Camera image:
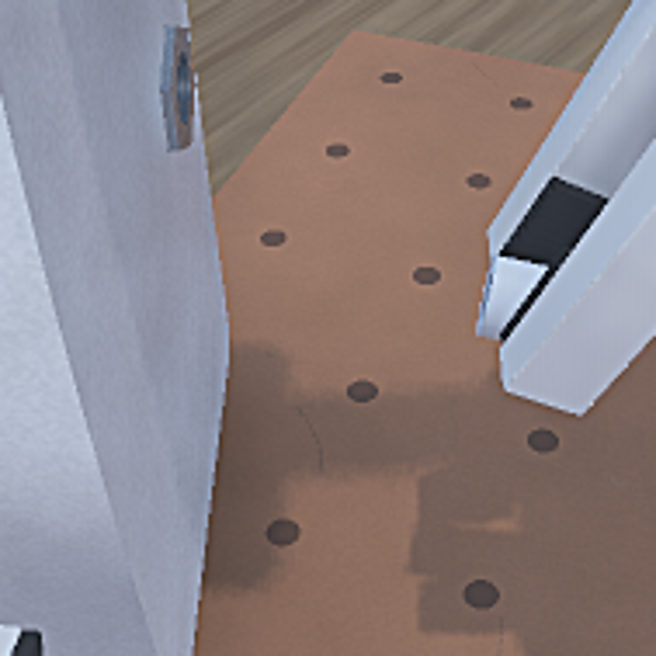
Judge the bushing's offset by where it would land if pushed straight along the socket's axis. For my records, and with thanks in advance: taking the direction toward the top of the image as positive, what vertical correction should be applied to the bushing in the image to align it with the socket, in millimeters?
+27.0 mm

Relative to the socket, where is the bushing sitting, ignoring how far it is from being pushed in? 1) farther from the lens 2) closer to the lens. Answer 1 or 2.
2

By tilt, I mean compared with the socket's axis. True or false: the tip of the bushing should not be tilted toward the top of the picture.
True

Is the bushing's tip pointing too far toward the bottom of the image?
No
